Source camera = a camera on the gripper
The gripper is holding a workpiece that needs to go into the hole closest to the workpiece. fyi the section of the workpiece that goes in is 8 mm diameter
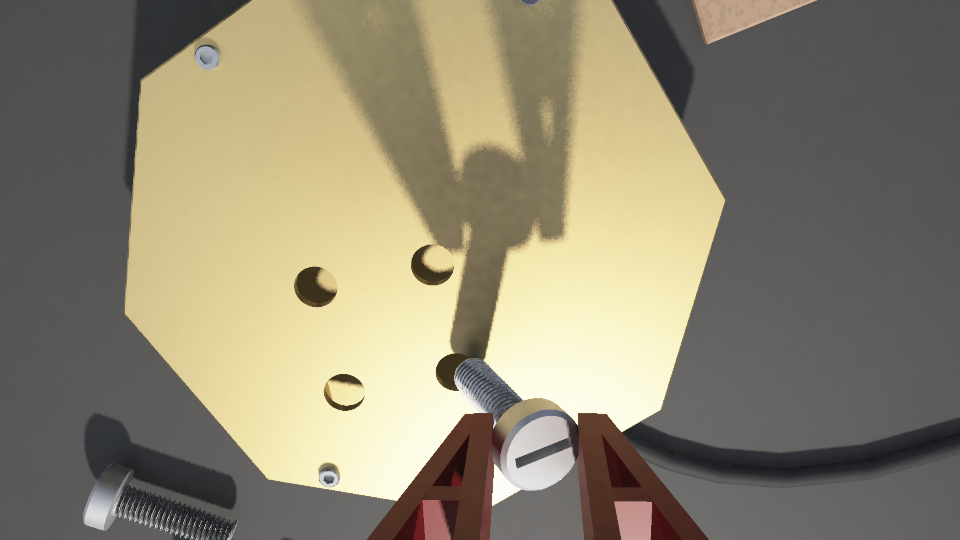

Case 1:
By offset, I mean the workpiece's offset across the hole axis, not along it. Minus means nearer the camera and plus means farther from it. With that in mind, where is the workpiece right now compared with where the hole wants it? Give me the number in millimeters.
-1 mm

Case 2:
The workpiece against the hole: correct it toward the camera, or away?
away

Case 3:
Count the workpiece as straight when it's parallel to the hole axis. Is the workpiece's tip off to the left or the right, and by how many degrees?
The left, 21°

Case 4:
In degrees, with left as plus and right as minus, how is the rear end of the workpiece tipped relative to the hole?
-21°

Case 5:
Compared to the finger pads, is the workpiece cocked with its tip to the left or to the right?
left

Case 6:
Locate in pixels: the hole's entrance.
[456, 372]

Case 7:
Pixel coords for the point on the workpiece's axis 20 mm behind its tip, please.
[510, 416]

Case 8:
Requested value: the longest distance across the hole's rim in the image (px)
41

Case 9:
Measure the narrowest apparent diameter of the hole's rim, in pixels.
37

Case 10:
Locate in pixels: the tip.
[471, 374]

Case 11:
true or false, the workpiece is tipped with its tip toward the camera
false

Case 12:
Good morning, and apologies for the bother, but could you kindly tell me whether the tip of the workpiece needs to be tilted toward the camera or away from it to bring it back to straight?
Toward

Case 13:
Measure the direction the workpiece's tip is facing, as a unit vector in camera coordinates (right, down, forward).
[-0.37, -0.27, 0.89]

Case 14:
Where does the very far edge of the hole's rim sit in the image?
[456, 390]

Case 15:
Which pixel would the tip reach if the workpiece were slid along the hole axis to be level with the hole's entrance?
[470, 366]

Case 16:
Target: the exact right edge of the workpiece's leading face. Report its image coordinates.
[488, 372]
